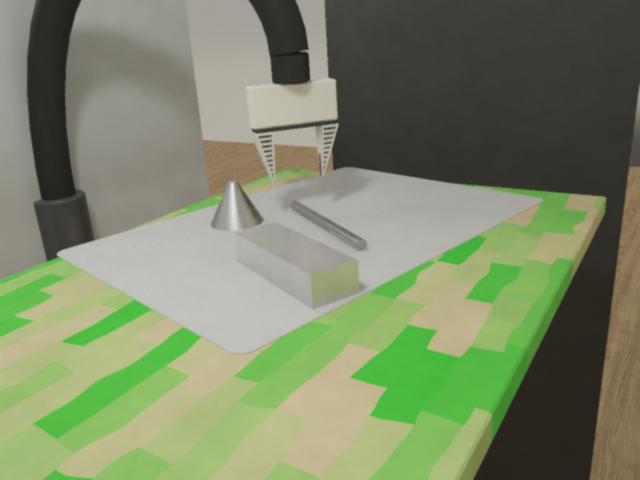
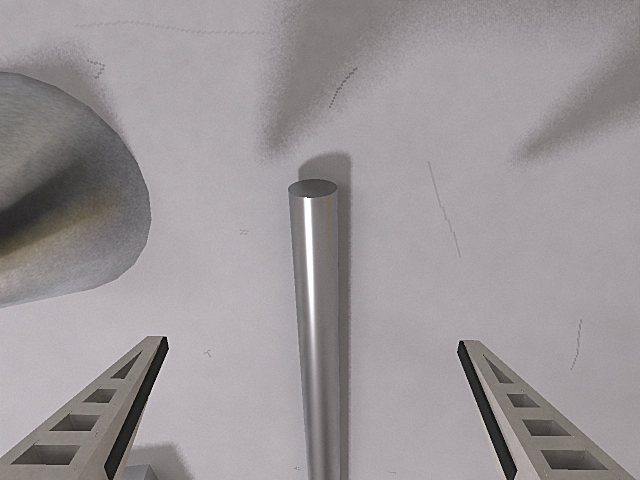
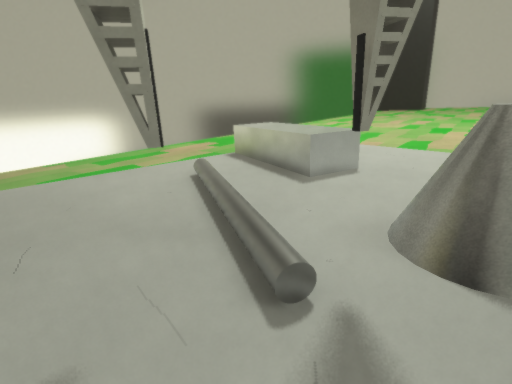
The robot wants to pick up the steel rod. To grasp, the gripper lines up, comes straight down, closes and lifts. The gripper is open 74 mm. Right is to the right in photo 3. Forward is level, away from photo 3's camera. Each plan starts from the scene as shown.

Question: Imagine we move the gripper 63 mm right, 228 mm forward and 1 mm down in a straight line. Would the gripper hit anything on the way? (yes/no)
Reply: no

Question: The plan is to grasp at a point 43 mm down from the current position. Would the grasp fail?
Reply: Yes

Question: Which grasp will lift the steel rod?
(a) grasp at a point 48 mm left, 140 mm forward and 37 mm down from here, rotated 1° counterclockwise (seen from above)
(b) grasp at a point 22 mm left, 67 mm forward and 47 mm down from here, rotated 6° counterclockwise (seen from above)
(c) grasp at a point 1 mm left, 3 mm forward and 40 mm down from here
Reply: (b)

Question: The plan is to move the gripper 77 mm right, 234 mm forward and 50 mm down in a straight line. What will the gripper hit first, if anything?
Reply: The steel block

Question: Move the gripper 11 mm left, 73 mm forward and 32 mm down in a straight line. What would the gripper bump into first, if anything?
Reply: Nothing

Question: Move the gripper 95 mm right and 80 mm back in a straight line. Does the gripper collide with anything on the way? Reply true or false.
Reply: false
